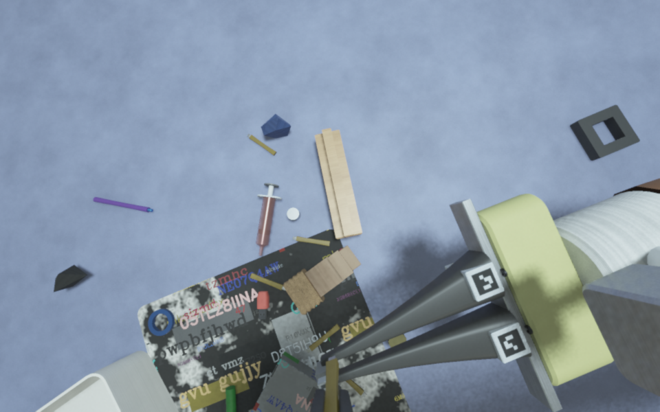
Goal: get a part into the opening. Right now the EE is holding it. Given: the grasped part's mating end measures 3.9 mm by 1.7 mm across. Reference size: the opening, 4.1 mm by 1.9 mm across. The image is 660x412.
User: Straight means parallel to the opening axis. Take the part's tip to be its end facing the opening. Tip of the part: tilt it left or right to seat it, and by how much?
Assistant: Right by 2°
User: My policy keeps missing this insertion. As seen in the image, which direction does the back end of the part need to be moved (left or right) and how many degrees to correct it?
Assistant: Left, 2 degrees
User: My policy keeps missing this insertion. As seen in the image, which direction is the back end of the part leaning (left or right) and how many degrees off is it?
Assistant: Right, 2 degrees
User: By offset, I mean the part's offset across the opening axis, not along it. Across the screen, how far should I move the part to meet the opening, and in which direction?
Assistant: 3 mm to the left
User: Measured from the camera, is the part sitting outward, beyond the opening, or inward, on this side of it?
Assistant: Inward
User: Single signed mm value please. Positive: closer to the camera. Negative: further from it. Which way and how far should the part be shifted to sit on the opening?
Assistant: -17
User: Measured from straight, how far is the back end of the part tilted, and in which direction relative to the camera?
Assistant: 4°, away from the camera
